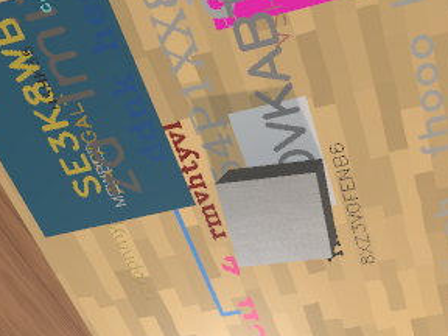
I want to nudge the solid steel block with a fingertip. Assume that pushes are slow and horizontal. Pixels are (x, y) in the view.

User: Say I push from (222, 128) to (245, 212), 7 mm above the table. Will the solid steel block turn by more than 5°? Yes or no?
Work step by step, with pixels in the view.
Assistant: In the view, it goes mostly down.
The center of mass is at (280, 213). Projected to the push's height, it's at (282, 209).
The push's line passes left of the center of mass.
Pushing down, left of the center of mass, turns it counterclockwise.
Answer: Yes
